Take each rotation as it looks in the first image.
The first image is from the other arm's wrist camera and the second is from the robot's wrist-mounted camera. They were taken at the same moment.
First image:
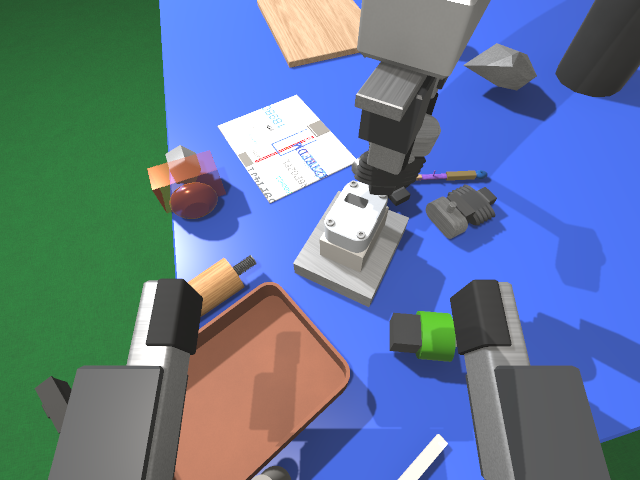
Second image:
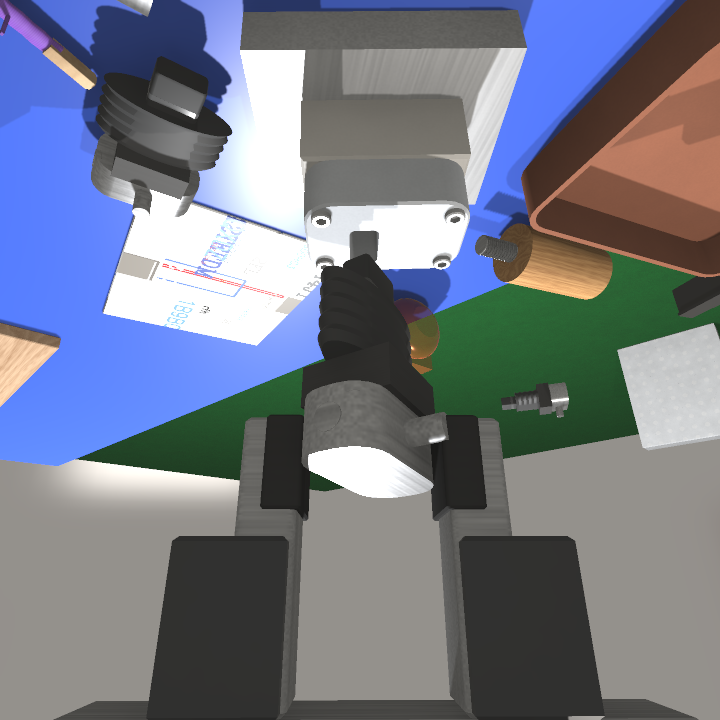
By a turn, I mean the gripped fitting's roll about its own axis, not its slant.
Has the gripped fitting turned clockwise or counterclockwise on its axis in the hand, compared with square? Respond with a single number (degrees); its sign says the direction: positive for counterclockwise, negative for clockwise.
+31

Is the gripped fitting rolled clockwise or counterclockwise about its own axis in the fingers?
counterclockwise
